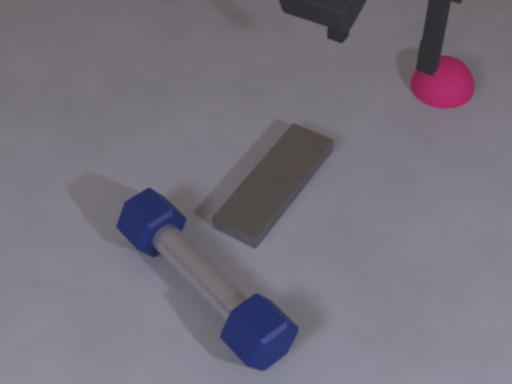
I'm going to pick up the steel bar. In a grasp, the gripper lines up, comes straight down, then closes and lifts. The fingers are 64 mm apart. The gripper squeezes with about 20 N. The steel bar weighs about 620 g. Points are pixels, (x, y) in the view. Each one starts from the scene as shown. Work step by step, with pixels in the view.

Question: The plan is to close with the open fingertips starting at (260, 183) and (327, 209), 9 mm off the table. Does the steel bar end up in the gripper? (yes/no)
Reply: Way in: a finger hits the steel bar at (261, 177).
Answer: no

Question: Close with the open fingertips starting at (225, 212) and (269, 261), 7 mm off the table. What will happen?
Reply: Way in: a finger hits the steel bar at (227, 205).
Answer: A finger hits the steel bar on the way in.

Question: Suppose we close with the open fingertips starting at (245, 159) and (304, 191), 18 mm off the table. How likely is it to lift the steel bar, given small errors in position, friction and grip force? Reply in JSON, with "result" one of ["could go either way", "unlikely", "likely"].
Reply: Way in: clear.
Between the pads: nothing. They close 4 mm short of it.
Answer: {"result": "unlikely"}

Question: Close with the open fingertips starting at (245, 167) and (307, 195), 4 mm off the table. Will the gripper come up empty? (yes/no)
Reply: Way in: clear.
The fingers overlap it by 10 mm from their tips.
Width at the pads: 42 mm
Once gripped, the pads press on it head-on.
Weight: about 620 g
Center of mass: (275, 182), 4 mm horizontally from the middle of where it's gripped
The pads can hold that.
Answer: no

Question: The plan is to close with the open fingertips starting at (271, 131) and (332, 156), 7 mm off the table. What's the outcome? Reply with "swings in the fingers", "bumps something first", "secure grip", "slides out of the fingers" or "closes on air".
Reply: Way in: clear.
The fingers overlap it by 7 mm from their tips.
Width at the pads: 42 mm
Once gripped, the pads press on it head-on.
Weight: about 620 g
Center of mass: (275, 182), 53 mm horizontally from the middle of where it's gripped
That's more twist than the pads can resist.
Answer: swings in the fingers

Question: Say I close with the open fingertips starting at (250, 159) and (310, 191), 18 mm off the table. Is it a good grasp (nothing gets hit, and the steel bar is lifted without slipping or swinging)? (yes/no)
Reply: Way in: clear.
Between the pads: nothing. They close 4 mm short of it.
Answer: no
